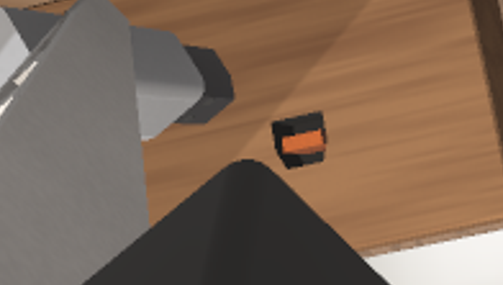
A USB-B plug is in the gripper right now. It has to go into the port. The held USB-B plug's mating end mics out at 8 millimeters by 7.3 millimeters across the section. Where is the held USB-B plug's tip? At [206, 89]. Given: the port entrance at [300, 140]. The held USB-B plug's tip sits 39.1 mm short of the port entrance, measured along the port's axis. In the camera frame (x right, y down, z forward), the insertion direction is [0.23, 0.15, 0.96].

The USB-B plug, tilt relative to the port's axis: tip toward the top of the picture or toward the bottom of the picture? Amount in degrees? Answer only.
Up, 2.9°
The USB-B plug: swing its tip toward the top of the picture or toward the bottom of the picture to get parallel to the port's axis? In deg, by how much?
Down, 2.9°
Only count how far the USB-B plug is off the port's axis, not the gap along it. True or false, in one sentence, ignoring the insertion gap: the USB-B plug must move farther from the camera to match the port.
False, it must not move farther from the camera.
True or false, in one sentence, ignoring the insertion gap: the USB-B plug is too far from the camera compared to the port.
True, it is too far from the camera.
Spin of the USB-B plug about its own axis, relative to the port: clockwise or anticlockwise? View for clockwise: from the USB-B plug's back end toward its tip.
Anticlockwise
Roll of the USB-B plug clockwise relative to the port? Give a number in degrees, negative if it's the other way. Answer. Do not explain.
-24.0
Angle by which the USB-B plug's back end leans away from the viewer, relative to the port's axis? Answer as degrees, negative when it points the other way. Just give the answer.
+9.0
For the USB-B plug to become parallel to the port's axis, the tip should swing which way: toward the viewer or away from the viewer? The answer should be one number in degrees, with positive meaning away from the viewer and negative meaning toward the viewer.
+9.0
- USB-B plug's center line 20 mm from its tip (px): [123, 82]
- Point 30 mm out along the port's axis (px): [236, 132]
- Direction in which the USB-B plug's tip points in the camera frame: [0.38, 0.12, 0.92]
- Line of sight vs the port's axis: 17.0°
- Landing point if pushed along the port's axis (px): [294, 107]
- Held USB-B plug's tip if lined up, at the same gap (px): [213, 128]
